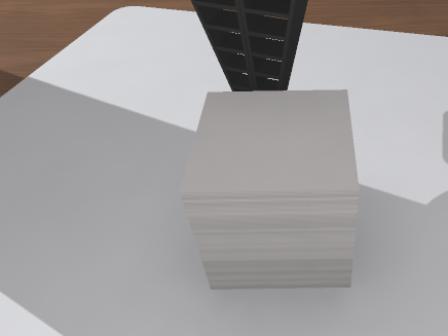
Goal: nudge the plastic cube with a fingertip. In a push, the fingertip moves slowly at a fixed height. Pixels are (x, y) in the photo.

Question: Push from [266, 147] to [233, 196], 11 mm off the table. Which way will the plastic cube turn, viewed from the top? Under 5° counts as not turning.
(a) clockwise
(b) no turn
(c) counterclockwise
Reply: c
